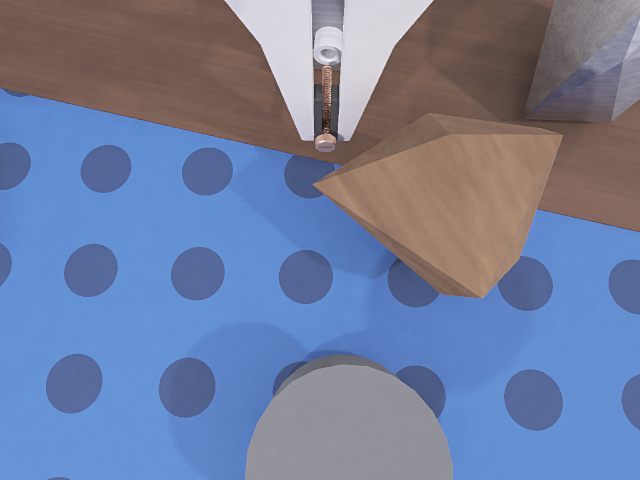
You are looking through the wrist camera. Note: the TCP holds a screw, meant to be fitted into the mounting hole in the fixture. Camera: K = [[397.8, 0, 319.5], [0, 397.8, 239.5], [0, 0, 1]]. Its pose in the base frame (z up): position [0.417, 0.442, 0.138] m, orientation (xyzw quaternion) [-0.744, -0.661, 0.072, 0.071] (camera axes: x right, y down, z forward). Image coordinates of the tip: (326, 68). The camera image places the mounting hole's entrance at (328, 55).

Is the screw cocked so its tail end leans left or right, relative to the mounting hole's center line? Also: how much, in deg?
4° right
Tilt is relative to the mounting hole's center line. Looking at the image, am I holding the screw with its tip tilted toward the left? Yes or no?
Yes
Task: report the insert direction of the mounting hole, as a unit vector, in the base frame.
[-0.98, 0.21, 0.00]
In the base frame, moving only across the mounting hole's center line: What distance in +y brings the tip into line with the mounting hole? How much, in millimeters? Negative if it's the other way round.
0.1
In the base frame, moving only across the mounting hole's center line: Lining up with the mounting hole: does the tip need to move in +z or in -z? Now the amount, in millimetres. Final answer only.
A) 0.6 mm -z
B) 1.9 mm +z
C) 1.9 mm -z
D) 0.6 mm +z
B
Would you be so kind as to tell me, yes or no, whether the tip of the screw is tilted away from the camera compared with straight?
Yes
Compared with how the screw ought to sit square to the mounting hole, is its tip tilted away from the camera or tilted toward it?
Away from the camera
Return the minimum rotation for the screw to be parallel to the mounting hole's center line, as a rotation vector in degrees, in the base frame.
[2, 7, -4]
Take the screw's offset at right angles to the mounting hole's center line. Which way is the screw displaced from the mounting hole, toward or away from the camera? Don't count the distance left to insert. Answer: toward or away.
away
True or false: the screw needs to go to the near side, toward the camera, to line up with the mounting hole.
True
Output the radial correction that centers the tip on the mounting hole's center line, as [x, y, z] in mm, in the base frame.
[0.0, 0.1, 1.9]
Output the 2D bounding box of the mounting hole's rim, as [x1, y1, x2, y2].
[320, 50, 335, 60]
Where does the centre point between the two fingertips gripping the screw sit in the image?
(325, 134)
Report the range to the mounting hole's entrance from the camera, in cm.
12.7 cm
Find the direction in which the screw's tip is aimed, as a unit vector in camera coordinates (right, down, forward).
[0.02, -0.95, 0.32]
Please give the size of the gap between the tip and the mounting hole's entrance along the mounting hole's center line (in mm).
3.0
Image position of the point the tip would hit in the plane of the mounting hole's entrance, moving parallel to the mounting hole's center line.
(327, 59)
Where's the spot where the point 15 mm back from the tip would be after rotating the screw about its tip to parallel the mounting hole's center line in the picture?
(322, 115)
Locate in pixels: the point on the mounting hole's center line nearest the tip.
(327, 64)
